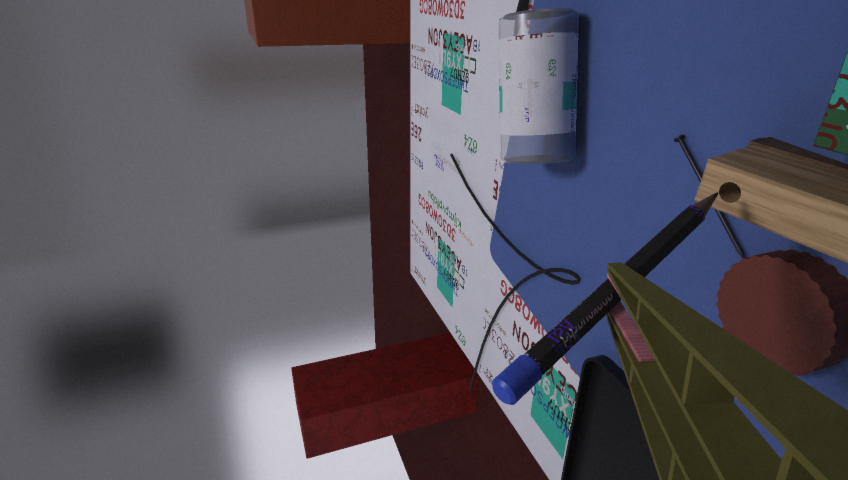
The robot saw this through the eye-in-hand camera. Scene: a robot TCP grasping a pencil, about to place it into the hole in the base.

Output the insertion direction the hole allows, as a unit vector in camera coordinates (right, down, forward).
[0.84, -0.25, 0.49]
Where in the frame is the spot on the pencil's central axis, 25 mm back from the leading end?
[687, 220]
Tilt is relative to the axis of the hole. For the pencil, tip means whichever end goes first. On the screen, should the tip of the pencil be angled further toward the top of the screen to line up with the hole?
No
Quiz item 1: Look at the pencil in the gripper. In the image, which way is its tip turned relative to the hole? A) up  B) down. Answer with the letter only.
A
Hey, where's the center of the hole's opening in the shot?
[729, 192]
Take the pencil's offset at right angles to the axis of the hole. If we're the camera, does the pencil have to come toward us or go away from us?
away from us
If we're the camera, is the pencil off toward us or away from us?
toward us
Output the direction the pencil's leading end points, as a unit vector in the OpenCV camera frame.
[0.73, -0.46, 0.50]
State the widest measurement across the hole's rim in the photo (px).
22
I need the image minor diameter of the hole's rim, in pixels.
20
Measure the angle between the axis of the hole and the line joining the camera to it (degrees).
30
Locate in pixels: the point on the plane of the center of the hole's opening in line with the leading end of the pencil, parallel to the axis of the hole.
[740, 184]
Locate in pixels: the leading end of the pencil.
[717, 193]
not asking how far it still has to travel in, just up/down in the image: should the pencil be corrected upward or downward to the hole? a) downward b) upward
a
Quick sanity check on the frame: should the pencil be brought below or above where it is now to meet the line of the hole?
Below
